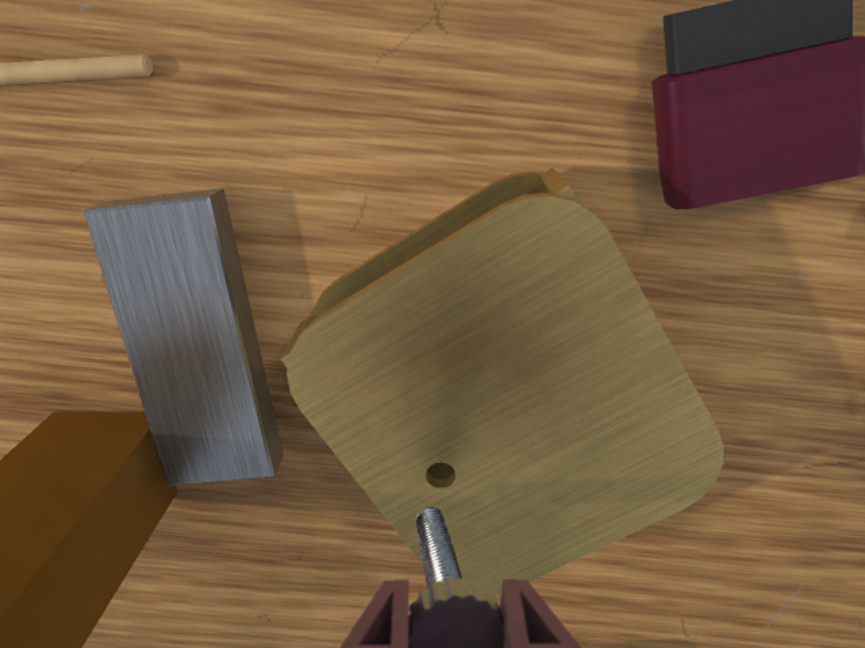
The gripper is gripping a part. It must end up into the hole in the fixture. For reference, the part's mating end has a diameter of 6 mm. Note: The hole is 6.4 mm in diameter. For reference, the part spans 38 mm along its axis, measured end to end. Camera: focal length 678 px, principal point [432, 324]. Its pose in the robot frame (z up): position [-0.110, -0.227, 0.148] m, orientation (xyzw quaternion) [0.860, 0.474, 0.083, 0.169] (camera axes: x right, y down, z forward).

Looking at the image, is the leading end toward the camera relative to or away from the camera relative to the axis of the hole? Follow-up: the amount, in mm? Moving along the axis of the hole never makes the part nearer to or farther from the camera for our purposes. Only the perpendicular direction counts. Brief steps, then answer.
Leading end at [430, 520], hole at [440, 475]
Gap along the axis ≈ 10.3 mm
Pushed straight in, it lands at [431, 489]
Its miss has a component of 13.9 px away from the camera
Scale that way ≈ 3.98 px/mm
Offset = 13.9 / 3.98 = 3.5 mm
Final answer: 3.5 mm away
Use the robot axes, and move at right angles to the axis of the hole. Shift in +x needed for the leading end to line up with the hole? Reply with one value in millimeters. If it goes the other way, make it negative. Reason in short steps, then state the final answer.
Move right ≈ 1.9 mm, along [0.55, 0.83, 0.00]
Move away from the camera ≈ -3.5 mm, along [0.83, -0.55, 0.00]
x: 1.9 × 0.55 + -3.5 × 0.83 = -1.9 mm
Final answer: -1.9
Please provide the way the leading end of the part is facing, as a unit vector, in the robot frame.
[0.11, -0.22, -0.97]
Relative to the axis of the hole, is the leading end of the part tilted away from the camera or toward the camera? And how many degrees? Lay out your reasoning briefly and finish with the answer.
Leading end at [430, 520]
30 mm back along its center line: [450, 607]
If it were straight, that would be at [426, 641]
The difference has a component of 30.6 px toward the camera
At about 4.89 px/mm, that's 30.6 / 4.89 = 6.3 mm
Its rear end leans asin(6.3 / 30) = 12° that way, so its leading end points away from the camera
Final answer: 12° away
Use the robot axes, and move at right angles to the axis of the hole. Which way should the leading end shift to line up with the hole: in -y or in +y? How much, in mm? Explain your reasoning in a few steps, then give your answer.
Move right ≈ 1.9 mm, along [0.55, 0.83, 0.00]
Move away from the camera ≈ -3.5 mm, along [0.83, -0.55, 0.00]
y: 1.9 × 0.83 + -3.5 × -0.55 = 3.5 mm
Final answer: 3.5 mm +y
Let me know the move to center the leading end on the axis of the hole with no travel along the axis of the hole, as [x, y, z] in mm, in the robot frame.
[-1.9, 3.5, 0.0]
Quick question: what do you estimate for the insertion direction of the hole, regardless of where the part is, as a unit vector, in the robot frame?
[0.00, 0.00, -1.00]
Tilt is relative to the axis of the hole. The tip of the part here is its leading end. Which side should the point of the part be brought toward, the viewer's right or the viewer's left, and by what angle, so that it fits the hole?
The viewer's right, 7°
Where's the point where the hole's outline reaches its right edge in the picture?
[455, 475]
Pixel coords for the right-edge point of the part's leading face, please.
[444, 519]
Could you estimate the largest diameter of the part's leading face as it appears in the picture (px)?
29
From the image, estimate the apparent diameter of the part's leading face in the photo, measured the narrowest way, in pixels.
27
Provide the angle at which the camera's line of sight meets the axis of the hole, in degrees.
34
